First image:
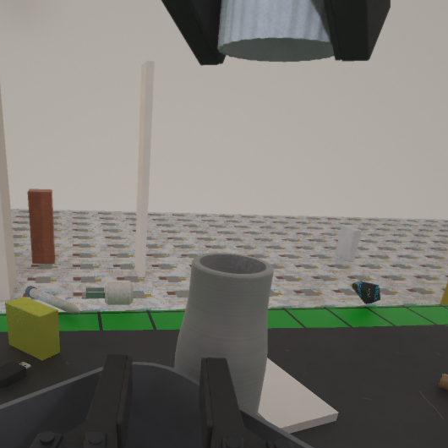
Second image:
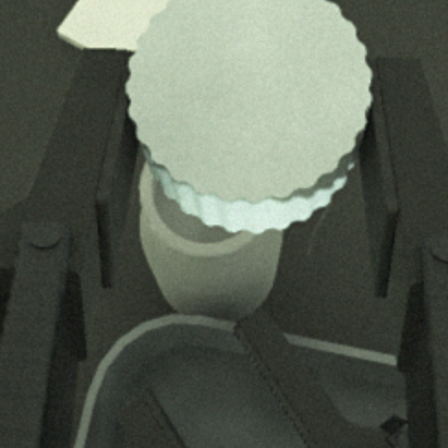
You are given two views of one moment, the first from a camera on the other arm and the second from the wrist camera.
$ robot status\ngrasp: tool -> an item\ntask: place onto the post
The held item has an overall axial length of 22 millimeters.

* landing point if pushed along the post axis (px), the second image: (247, 216)

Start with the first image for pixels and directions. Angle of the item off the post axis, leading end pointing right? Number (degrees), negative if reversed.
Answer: 1
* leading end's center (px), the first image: (278, 51)
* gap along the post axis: 78.7 mm
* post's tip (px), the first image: (232, 263)
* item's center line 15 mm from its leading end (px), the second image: (249, 94)
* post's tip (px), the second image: (207, 186)
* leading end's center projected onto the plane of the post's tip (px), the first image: (246, 272)
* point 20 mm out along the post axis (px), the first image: (238, 217)

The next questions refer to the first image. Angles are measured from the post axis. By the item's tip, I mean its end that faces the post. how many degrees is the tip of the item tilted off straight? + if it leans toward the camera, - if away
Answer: +2°

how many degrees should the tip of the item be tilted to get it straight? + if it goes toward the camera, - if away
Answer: -2°
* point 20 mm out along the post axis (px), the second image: (205, 166)
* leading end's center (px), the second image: (250, 122)

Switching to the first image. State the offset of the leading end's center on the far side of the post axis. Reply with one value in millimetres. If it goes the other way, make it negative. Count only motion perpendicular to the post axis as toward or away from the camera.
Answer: -11.4
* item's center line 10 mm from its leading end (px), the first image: (283, 16)
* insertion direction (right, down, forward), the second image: [0.00, 0.44, 0.90]
